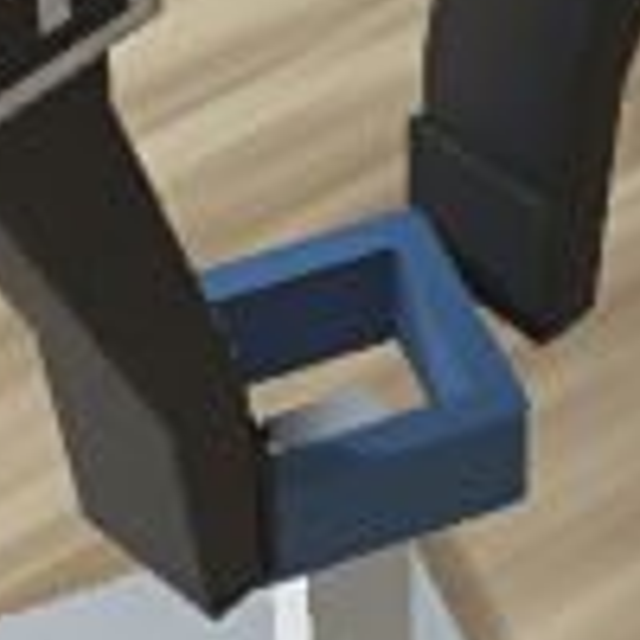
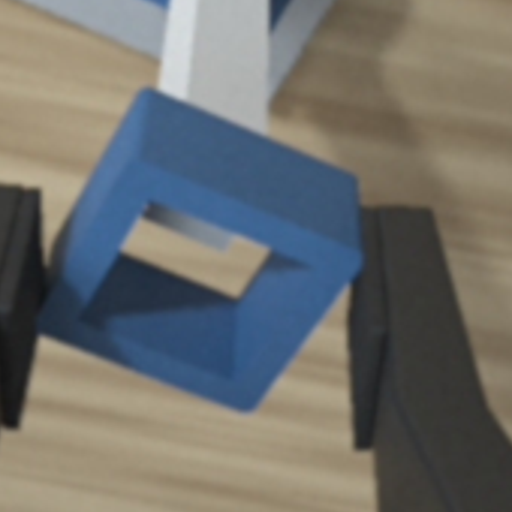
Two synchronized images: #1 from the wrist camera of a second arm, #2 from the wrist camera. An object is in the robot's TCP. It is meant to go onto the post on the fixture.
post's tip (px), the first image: (335,441)
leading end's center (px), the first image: (339,440)
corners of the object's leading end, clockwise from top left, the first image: (153,382), (418,299), (532,501), (254,595)
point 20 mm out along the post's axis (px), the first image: (328,264)
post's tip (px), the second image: (202,203)
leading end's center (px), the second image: (200,213)
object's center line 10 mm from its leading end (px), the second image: (194,287)
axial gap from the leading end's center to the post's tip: 0.7 mm
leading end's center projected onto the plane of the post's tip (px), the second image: (200,208)
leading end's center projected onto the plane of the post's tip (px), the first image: (340,446)
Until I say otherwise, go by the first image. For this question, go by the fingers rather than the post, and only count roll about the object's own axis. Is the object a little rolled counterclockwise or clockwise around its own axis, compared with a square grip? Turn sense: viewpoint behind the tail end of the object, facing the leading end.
clockwise
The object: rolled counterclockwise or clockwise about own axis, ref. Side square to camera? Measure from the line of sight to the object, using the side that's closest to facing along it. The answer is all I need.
counterclockwise
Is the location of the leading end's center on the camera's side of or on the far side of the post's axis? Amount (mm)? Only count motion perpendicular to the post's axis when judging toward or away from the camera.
camera's side, 0.5 mm
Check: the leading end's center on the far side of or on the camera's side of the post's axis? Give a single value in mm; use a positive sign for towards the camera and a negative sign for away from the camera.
+0.5
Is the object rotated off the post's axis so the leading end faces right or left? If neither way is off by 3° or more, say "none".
none
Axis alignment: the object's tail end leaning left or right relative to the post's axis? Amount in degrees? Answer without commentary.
0°
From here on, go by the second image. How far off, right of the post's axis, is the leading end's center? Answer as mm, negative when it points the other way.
-0.1
